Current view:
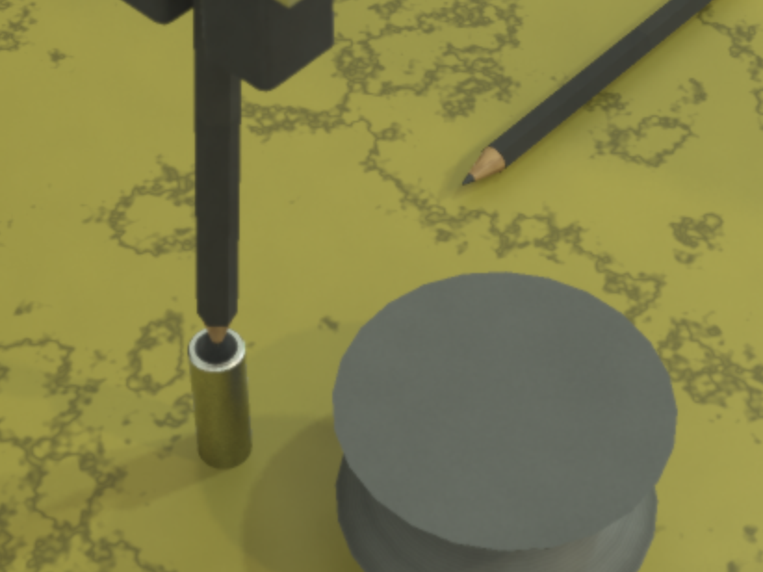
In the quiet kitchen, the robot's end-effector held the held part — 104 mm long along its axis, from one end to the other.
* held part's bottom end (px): (217, 346)
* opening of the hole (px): (216, 347)
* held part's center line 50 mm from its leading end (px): (217, 158)
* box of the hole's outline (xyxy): [194, 330, 237, 364]
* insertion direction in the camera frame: [-0.01, 0.69, 0.72]
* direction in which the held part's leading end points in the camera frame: [-0.07, 0.66, 0.75]
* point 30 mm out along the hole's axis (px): (206, 233)
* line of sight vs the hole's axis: 39 degrees

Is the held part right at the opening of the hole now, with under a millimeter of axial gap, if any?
yes
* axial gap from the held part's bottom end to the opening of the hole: 0 mm
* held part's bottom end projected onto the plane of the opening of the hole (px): (217, 346)
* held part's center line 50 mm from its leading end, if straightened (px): (199, 147)

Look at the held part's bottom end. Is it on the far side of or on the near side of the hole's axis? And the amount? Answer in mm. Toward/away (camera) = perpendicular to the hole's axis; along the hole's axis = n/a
0 mm

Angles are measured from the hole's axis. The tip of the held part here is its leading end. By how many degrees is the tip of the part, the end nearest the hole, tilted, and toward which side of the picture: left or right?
3° to the left

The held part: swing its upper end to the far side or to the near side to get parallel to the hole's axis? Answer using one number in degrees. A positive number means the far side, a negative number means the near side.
3

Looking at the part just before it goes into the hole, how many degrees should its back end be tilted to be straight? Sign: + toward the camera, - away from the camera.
-3°
